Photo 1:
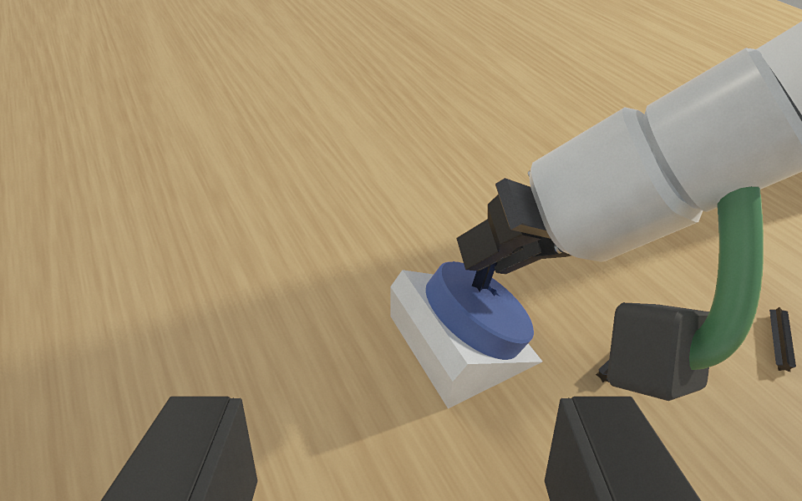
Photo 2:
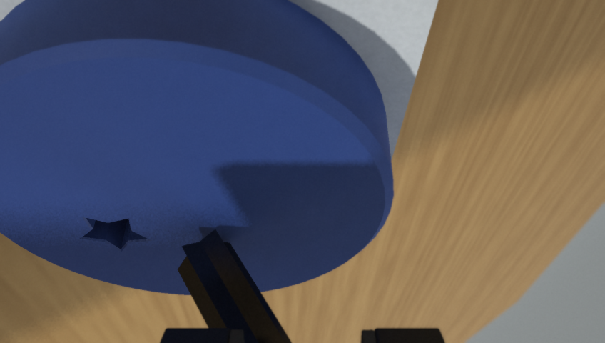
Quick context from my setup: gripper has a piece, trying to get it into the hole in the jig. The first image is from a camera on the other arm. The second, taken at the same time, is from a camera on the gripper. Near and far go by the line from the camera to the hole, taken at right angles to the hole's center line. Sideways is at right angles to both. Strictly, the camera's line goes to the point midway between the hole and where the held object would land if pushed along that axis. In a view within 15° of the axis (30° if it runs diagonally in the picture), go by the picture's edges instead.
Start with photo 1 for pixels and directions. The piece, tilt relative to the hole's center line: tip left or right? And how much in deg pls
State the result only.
12° right
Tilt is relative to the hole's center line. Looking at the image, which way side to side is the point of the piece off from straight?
Right
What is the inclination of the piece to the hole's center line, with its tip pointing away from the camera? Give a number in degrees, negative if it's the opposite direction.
30
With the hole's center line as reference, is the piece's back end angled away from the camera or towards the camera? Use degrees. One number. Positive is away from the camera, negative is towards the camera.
-30
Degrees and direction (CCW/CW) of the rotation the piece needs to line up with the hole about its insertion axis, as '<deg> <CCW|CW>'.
3 CW
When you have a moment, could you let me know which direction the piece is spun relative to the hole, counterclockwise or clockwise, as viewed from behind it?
Counterclockwise
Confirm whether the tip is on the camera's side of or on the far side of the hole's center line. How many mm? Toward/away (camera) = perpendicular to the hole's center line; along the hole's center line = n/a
12.3 mm to the camera's side
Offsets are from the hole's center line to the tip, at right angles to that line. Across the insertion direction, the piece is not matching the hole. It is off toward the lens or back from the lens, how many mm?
Toward the lens, 12.3 mm.
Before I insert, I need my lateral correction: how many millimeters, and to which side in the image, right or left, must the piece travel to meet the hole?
7.6 mm, right
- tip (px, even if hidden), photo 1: (479, 285)
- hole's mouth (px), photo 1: (492, 290)
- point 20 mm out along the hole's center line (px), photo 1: (513, 265)
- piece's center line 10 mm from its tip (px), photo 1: (483, 274)
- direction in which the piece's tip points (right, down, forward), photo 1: [-0.10, 0.66, 0.74]
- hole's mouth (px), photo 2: (113, 233)
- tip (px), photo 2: (201, 249)
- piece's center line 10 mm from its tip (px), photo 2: (229, 298)
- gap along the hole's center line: 2.2 mm
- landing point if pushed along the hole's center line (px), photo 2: (203, 237)
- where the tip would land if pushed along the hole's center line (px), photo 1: (477, 288)
